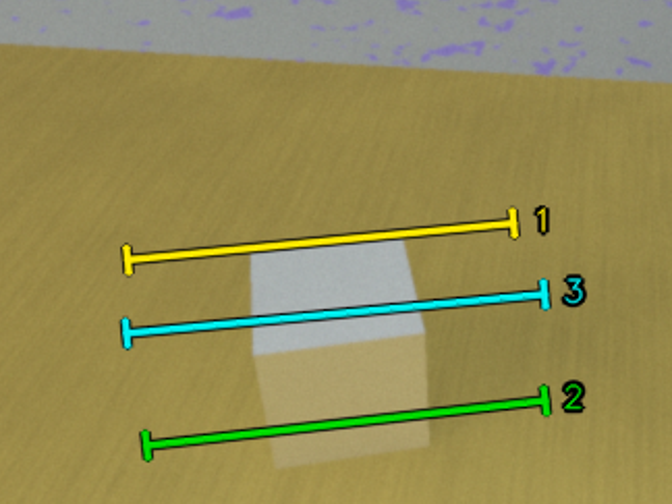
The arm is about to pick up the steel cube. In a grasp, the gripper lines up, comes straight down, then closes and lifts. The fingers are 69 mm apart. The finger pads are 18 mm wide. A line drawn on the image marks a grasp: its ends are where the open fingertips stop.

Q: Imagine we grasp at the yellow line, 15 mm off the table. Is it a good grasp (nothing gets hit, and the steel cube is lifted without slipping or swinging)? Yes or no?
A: No
